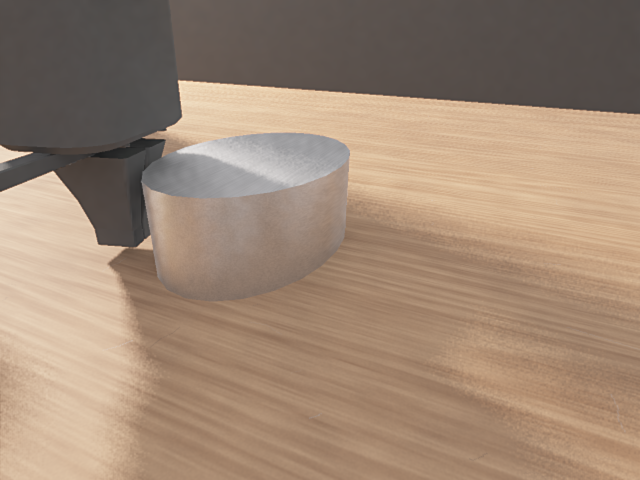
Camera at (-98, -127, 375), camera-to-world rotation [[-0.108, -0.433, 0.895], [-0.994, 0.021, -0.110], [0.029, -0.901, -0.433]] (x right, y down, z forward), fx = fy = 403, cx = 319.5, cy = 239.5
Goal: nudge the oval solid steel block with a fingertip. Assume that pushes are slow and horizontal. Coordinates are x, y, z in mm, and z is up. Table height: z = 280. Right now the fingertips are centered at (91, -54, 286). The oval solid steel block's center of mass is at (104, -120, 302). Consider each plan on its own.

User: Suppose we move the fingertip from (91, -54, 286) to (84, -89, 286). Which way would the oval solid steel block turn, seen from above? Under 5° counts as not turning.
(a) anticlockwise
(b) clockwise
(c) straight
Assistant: a

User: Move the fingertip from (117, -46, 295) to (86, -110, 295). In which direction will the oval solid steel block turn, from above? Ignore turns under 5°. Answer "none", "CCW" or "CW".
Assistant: CCW

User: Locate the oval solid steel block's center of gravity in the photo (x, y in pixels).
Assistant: (260, 197)
